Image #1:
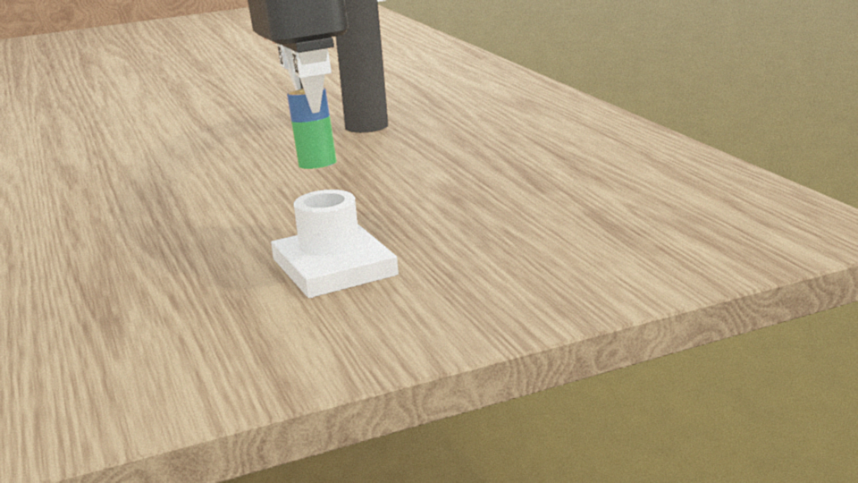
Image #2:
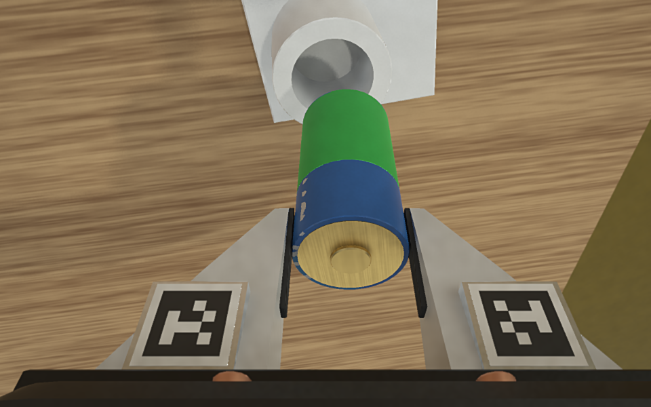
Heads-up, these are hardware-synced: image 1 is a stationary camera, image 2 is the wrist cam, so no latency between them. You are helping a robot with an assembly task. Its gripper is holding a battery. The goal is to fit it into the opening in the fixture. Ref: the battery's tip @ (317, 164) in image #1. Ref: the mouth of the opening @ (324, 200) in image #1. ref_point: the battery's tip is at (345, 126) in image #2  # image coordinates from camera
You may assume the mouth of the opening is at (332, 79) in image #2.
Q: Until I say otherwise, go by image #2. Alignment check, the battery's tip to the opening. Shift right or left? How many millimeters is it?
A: 0 mm

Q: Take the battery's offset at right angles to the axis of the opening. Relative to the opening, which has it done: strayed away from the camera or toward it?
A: away

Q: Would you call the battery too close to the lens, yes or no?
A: No

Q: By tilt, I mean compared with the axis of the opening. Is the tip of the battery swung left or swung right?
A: It's swung right.

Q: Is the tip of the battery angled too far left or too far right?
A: Too far right
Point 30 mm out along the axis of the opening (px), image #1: (319, 159)
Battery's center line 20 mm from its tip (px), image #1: (313, 135)
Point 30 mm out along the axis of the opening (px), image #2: (343, 127)
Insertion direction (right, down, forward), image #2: [-0.11, -0.68, 0.73]
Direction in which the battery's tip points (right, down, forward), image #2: [0.00, -0.70, 0.71]
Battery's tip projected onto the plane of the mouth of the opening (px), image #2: (335, 84)
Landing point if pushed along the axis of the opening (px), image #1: (321, 201)
